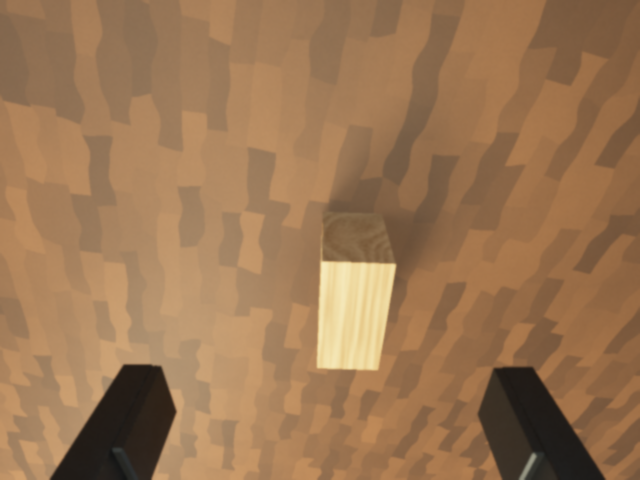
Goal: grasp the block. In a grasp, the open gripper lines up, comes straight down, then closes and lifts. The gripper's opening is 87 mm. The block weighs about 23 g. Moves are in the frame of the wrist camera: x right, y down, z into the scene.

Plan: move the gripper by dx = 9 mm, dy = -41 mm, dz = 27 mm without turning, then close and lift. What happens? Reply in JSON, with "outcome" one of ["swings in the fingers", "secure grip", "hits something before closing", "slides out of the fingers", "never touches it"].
{"outcome": "secure grip"}

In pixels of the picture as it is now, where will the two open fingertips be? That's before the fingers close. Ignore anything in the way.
(227, 240) and (475, 240)

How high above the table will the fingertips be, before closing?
17 mm
